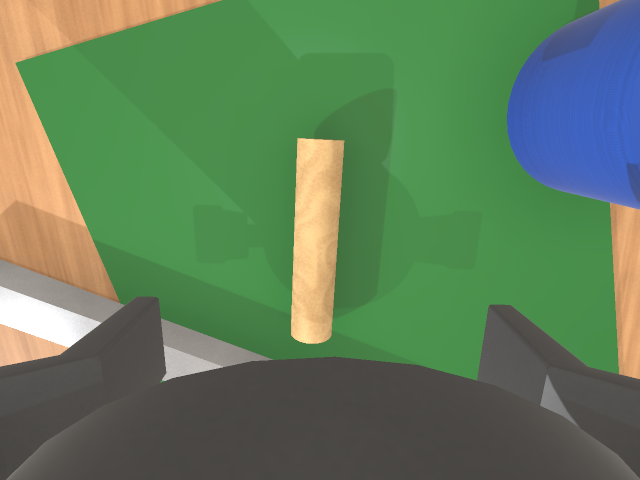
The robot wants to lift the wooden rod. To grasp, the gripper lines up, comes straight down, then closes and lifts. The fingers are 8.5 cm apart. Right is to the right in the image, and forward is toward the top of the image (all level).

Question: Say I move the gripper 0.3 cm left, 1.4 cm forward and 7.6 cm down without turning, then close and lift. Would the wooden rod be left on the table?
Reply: Yes

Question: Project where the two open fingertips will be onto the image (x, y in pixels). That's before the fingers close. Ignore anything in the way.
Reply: (220, 221) and (409, 225)

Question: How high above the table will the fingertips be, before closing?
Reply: 2.6 cm

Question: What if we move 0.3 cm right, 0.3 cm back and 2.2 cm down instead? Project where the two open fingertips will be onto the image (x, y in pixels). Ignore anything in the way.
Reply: (201, 310) and (464, 316)

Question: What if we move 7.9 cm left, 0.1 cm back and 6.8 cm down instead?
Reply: (47, 258) and (240, 262)
